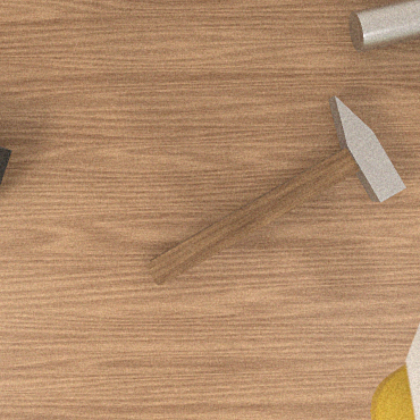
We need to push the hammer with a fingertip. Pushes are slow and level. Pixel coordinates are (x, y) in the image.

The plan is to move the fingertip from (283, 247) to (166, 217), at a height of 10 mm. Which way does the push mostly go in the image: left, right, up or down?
left

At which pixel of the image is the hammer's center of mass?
(352, 162)

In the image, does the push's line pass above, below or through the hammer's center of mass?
Below it

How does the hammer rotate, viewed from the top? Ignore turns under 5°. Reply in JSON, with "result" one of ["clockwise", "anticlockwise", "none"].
{"result": "clockwise"}
